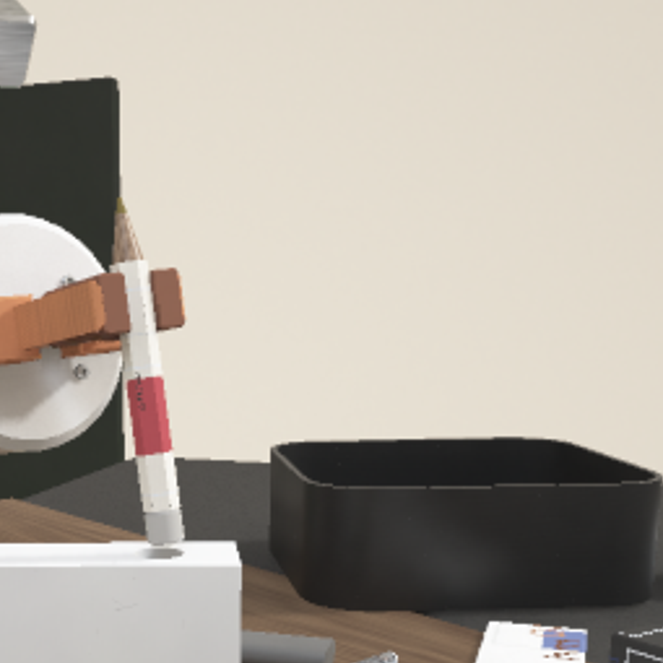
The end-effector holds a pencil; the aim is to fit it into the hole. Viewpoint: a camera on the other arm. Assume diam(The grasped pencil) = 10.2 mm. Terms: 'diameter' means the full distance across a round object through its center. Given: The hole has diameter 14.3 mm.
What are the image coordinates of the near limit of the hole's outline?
(159, 559)

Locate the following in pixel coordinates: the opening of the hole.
(159, 553)

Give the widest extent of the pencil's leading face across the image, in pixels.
29 px

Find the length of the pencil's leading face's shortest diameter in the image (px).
4 px

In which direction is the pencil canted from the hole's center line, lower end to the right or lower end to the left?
Right

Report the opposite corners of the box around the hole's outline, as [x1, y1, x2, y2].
[134, 547, 184, 559]

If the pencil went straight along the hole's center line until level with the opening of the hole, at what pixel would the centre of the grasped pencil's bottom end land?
(166, 555)

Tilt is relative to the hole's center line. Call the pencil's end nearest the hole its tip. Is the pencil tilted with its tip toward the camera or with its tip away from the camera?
It's tilted 6° with its tip toward the camera.

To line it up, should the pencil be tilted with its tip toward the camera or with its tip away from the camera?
Tilt it 6° with its tip away from the camera.

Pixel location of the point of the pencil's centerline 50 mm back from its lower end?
(142, 363)

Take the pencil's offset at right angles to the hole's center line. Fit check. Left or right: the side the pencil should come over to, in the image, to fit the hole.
Left

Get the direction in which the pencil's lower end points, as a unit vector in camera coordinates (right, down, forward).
[0.14, 0.98, 0.12]

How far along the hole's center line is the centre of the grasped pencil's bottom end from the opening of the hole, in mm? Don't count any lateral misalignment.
3.7 mm

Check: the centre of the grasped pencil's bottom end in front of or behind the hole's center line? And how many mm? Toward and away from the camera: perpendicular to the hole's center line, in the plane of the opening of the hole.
Hard to tell from this view: probably between 14.0 mm in front and 0.0 mm. A closer look or another angle would help.

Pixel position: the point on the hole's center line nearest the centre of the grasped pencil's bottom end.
(159, 540)

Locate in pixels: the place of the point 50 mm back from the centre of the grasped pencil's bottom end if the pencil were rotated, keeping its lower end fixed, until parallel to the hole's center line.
(165, 362)

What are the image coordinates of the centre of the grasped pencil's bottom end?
(166, 543)

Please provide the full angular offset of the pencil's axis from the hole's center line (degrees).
9°
